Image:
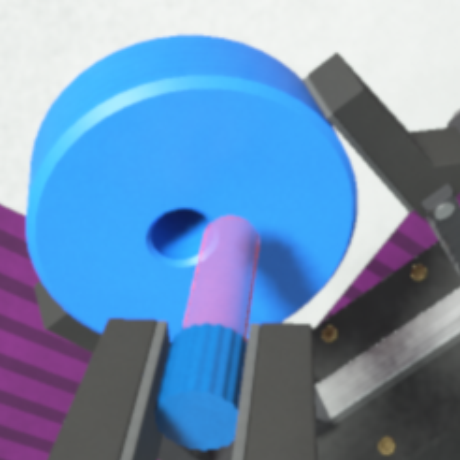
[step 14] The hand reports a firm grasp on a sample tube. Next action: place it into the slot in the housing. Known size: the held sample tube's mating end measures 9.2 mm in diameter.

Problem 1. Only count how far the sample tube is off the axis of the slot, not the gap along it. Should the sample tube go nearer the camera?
No

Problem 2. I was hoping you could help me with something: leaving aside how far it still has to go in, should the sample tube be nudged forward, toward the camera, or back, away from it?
back

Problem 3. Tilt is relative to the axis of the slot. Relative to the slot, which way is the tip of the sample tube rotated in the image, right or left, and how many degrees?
Right, 16 degrees

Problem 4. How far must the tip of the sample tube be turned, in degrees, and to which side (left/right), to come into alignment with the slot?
16 degrees, left

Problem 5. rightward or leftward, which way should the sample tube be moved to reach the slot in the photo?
leftward

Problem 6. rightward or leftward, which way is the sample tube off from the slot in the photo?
rightward
